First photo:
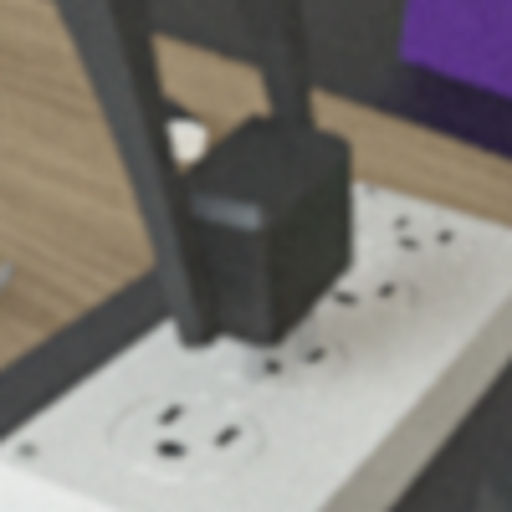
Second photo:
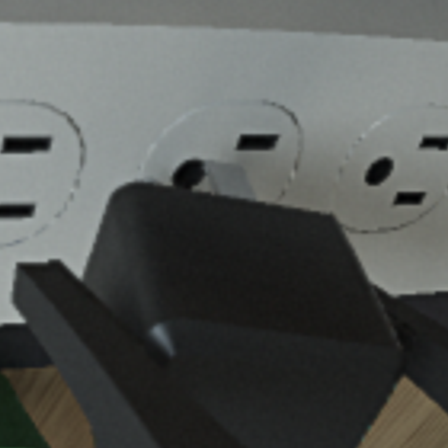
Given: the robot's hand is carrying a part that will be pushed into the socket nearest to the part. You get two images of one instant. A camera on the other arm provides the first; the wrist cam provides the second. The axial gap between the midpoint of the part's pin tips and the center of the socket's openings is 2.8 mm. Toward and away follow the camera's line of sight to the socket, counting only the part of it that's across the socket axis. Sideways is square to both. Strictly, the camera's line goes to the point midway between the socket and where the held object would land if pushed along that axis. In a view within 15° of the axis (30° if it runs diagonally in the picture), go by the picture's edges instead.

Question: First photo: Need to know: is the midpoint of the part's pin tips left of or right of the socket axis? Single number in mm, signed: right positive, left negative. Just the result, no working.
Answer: -1.8
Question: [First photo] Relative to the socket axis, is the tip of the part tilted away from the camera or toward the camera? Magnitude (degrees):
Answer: Away, 10°
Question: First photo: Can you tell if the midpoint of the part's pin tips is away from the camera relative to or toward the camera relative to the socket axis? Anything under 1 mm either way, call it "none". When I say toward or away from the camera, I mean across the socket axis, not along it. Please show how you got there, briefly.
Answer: The first photo: tip at [270, 361], socket at [279, 355]
The second photo: tip at [180, 194], socket at [219, 173]
Let g be the gap along the axis, d the offset away from the first photo's camera, and s the offset to the right in the first photo
s ≈ -1.8 mm
In the first photo it looks -1.5 mm out along the axis: 0.88 g + 0.48 d = -1.5
In the second photo it looks -7.1 mm across the axis (right is positive): 0.93 d - 0.36 s = -7.1
Solving: g = 2.8 mm, d = -8.3 mm
=> Toward
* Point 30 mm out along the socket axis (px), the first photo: [296, 228]
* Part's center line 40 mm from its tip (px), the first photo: [258, 198]
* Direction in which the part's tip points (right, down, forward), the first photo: [0.13, 0.74, 0.66]
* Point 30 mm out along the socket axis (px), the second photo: [302, 309]
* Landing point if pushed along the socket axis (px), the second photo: [173, 182]
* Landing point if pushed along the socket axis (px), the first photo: [268, 373]
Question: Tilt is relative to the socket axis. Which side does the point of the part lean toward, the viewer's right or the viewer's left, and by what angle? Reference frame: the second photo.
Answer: The viewer's right, 6°
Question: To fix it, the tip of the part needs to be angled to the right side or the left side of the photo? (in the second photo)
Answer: It needs to be angled to the left side.
